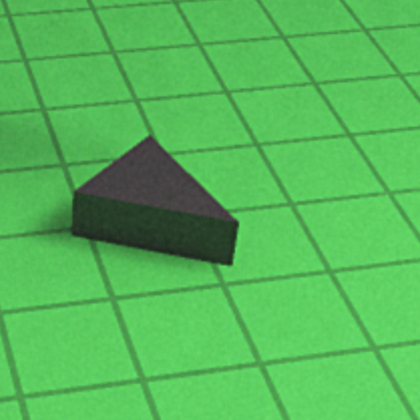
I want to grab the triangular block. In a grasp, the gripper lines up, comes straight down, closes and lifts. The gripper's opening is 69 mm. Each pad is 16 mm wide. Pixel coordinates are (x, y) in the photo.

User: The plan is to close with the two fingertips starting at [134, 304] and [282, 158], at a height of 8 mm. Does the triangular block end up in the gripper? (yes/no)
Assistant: yes
